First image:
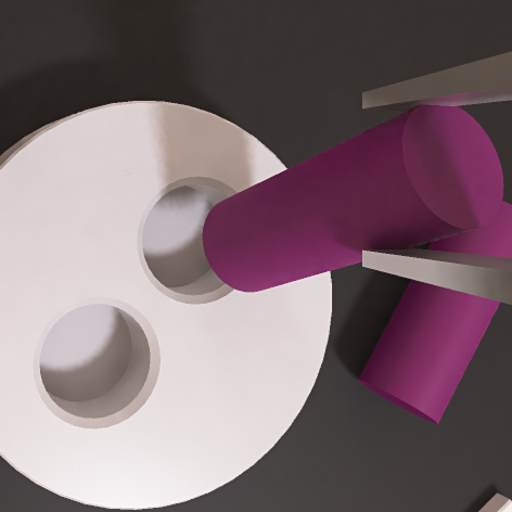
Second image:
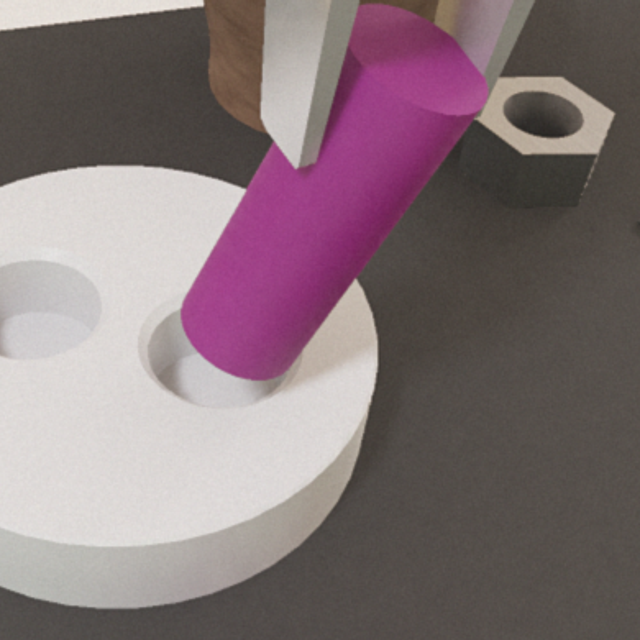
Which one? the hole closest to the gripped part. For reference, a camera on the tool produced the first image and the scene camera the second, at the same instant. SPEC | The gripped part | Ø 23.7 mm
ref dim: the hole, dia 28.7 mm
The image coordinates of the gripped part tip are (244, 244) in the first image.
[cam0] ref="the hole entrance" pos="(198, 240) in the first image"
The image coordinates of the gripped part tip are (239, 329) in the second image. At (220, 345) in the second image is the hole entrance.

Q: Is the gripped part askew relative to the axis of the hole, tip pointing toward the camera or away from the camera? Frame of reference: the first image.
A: toward
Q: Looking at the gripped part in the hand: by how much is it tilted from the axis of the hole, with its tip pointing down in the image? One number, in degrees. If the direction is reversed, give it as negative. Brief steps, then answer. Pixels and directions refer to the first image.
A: Tip at (244, 244)
50 mm back along its center line: (396, 185)
If it were straight, that would be at (363, 265)
The difference has a component of 85.7 px up in the image
At about 5.36 px/mm, that's 85.7 / 5.36 = 16.0 mm
Its tail end leans asin(16.0 / 50) = 19° that way, so its tip points down in the image
=> 19
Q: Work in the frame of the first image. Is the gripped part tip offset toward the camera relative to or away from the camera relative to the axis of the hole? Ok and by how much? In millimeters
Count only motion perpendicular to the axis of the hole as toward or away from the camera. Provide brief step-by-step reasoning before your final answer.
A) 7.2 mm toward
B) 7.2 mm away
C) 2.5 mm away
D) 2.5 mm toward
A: The first image: tip at (244, 244), hole at (198, 240)
The second image: tip at (239, 329), hole at (220, 345)
Let g be the gap along the axis, d the offset away from the first image's camera, and s the offset downward in the first image
s ≈ -1.1 mm
In the first image it looks 11.1 mm out along the axis: 0.38 g + 0.92 d + 0.01 s = 11.1
In the second image it looks 3.2 mm out along the axis: 0.68 g - 0.69 d - 0.23 s = 3.2
Solving: g = 11.7 mm, d = 7.2 mm
=> B
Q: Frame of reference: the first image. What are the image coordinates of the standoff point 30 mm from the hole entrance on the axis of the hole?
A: (250, 250)
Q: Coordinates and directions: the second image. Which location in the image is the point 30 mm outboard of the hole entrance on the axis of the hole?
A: (228, 229)
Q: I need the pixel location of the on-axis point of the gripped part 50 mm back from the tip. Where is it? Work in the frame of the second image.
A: (371, 127)
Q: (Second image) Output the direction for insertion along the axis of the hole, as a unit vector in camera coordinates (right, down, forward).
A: [-0.03, 0.65, 0.76]
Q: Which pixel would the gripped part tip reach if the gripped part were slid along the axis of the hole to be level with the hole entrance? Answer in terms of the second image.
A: (235, 370)
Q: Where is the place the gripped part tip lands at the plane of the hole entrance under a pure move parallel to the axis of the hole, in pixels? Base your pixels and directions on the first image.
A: (224, 240)
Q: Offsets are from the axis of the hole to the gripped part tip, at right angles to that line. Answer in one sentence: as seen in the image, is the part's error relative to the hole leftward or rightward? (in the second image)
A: Its error is rightward.
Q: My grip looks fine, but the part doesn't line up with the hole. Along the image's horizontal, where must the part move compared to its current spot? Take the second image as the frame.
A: To the left of it.
